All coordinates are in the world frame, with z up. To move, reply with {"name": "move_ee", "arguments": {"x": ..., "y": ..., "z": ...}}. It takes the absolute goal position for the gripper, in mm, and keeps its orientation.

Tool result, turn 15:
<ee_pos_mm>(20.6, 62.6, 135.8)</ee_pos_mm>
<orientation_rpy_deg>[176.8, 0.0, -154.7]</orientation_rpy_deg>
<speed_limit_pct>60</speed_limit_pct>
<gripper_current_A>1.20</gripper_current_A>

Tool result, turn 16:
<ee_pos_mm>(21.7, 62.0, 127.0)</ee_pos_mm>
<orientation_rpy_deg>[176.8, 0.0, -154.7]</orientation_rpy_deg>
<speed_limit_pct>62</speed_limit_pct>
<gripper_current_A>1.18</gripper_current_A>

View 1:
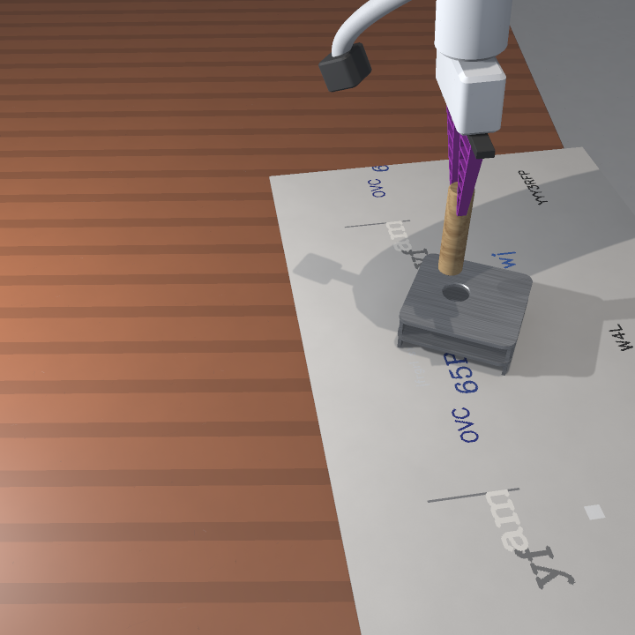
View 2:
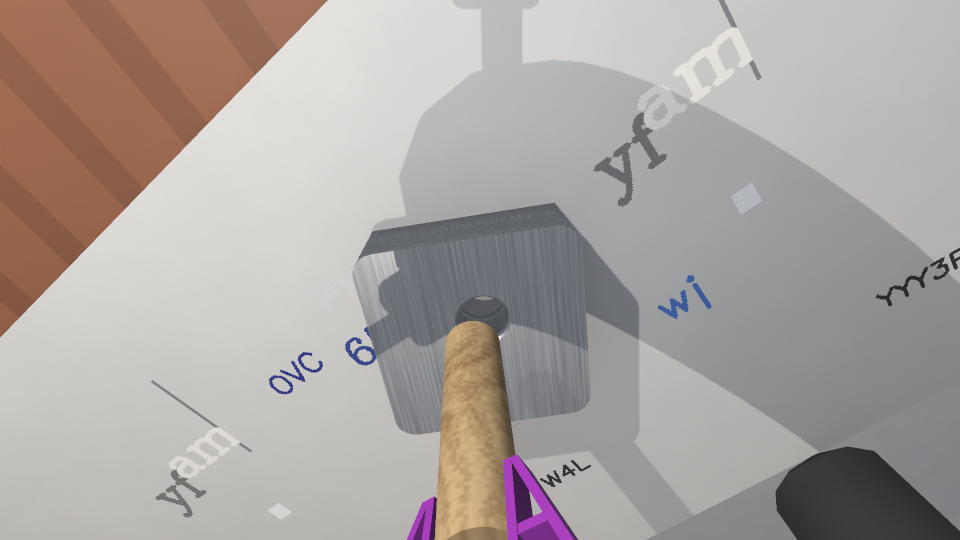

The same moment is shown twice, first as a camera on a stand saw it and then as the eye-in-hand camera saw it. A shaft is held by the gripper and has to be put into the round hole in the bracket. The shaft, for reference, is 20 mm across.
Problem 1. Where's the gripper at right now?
(21.7, 62.0, 127.0)
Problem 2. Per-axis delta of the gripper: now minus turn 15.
(1.1, -0.6, -8.8)
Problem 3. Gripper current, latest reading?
1.18 A
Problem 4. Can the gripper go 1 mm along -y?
{"name": "move_ee", "arguments": {"x": 21.7, "y": 61.0, "z": 127.0}}
